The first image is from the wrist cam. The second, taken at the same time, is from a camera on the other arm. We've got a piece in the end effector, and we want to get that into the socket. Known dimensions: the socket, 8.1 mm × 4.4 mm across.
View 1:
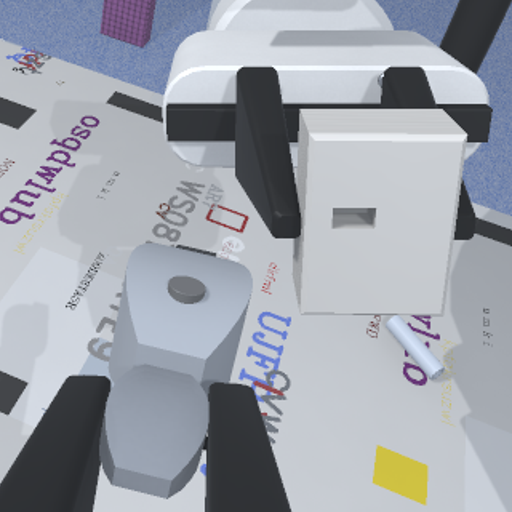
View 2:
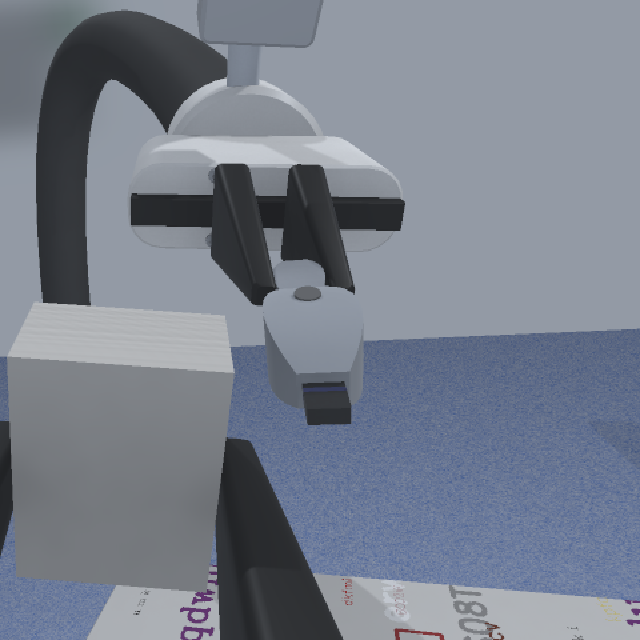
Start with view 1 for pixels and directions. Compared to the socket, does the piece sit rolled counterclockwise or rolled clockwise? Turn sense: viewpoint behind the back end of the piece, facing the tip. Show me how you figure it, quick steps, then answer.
Across its tip, its midline runs from (175, 252) to (214, 262)
Matched to the socket, that would run from (175, 256) to (215, 258)
So it's rolled about 11° clockwise
Answer: Clockwise
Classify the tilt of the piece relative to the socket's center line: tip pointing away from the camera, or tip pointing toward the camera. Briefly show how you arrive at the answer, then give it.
Tip at (195, 257)
50 mm back along its center line: (150, 443)
If it were straight, that would be at (181, 475)
The difference has a component of 33.6 px toward the camera
At about 6.85 px/mm, that's 33.6 / 6.85 = 4.9 mm
Its back end leans asin(4.9 / 50) = 6° that way, so its tip points away from the camera
Answer: Away
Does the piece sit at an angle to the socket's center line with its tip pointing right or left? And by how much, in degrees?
Right, 3 deg
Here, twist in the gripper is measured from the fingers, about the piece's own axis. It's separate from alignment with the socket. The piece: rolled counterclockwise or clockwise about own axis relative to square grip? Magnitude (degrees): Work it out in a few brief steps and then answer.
Across its tip, its midline runs from (175, 252) to (214, 262)
Square in the fingers, that would run from (175, 255) to (215, 259)
So it's rolled about 9° clockwise
Answer: Clockwise, 9 deg
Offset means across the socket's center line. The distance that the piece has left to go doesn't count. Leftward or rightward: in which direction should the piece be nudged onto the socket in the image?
Rightward
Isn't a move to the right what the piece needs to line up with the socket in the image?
Yes
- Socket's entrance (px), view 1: (353, 218)
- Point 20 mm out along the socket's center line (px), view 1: (377, 274)
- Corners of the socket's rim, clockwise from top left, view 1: (333, 207), (376, 208), (374, 229), (331, 228)
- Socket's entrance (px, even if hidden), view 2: (157, 399)
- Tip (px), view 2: (329, 416)
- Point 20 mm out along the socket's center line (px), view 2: (160, 335)
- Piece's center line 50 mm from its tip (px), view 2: (297, 275)
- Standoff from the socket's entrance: 5.8 mm
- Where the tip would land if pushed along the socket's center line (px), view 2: (338, 439)
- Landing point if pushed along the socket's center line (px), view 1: (195, 242)
